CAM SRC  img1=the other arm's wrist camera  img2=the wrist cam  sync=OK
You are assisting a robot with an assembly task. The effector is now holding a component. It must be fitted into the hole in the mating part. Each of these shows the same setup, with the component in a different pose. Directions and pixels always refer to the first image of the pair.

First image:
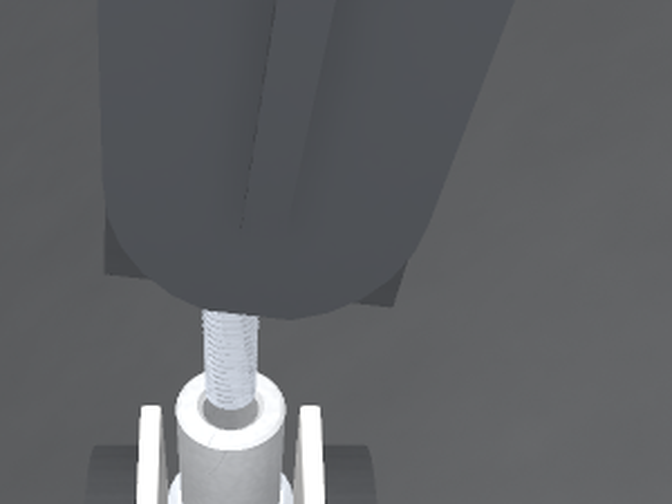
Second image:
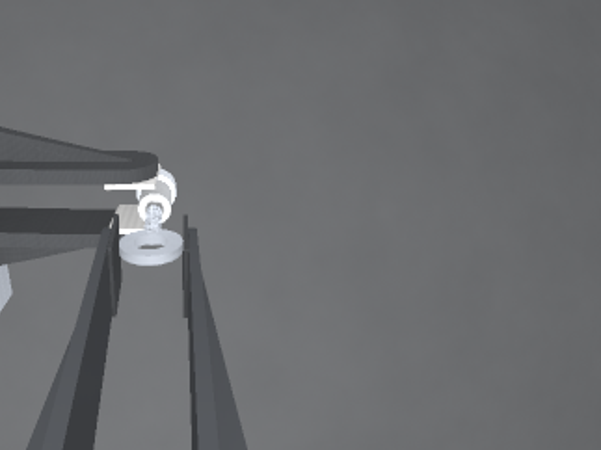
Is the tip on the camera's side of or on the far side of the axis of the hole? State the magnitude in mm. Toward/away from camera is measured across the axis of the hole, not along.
0 mm
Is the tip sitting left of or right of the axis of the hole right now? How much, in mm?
0 mm
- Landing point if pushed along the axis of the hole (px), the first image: (230, 404)

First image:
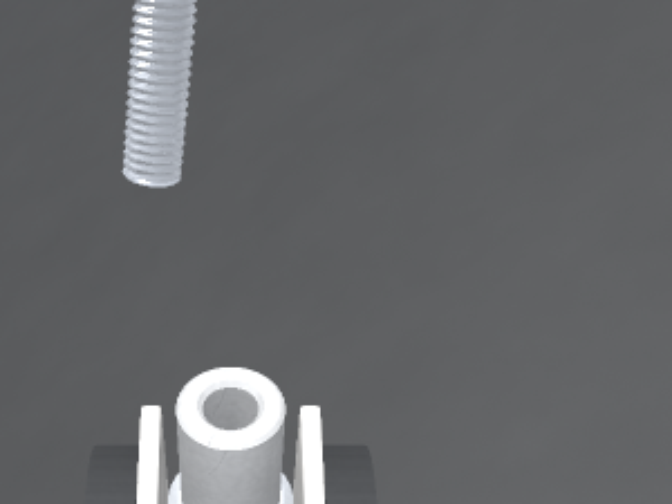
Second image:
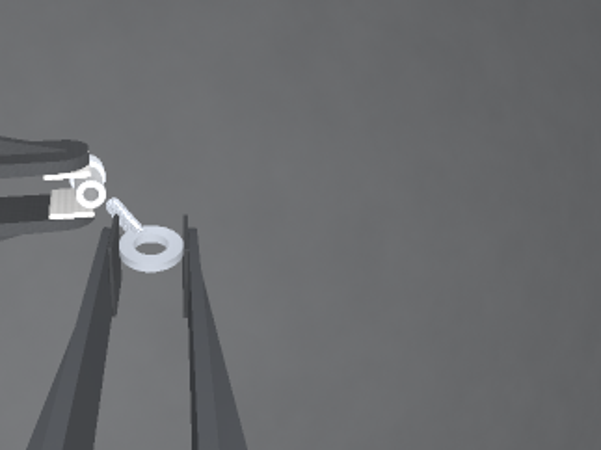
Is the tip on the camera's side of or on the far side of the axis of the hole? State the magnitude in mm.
Far side, 6 mm
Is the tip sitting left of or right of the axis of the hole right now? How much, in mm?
Left, 6 mm
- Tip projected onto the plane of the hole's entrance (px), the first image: (164, 364)

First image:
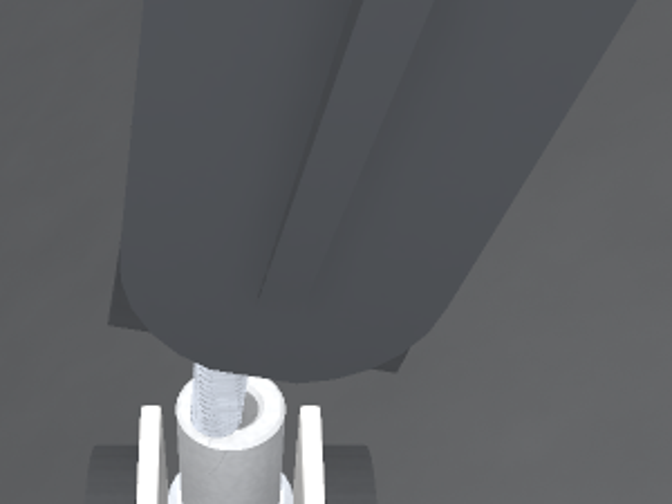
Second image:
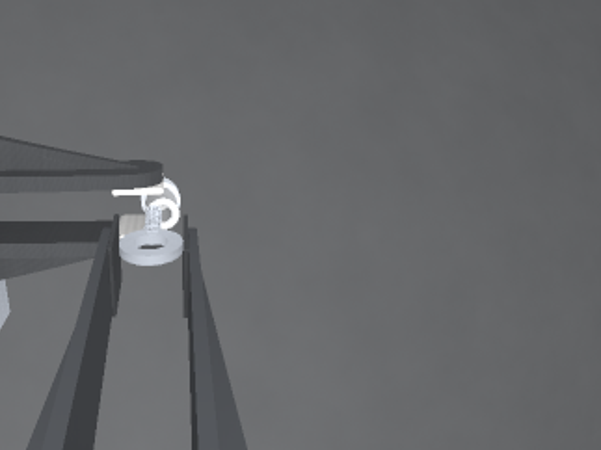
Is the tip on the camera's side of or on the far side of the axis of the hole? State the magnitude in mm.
Camera's side, 3 mm
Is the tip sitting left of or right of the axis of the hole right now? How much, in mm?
Left, 1 mm
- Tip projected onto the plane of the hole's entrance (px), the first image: (215, 427)

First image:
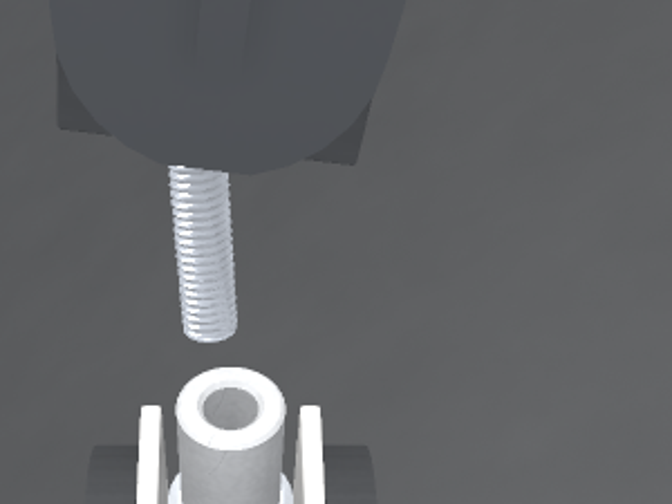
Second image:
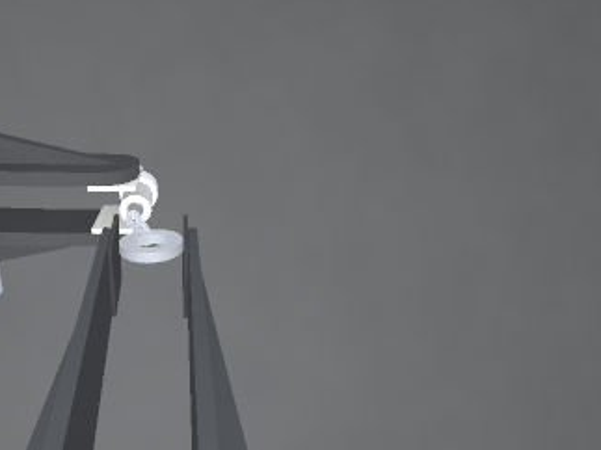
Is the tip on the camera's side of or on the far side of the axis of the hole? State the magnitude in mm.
0 mm
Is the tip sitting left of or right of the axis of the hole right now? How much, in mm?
Left, 2 mm
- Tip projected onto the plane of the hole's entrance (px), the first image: (212, 404)
